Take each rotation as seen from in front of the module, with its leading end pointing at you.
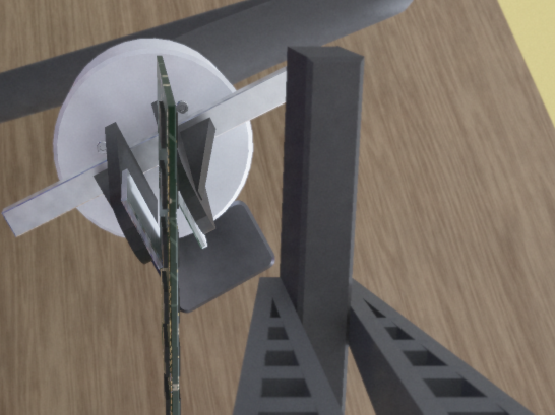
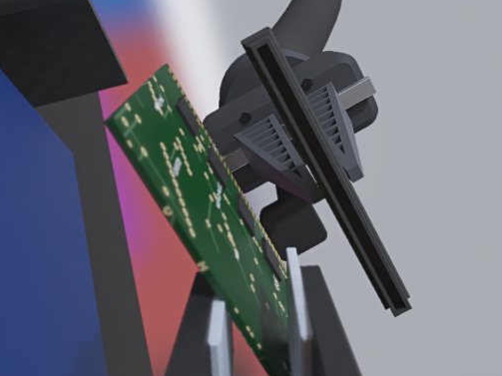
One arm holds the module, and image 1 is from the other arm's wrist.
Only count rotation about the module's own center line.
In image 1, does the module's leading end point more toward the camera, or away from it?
toward
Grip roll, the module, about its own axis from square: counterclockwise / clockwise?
clockwise
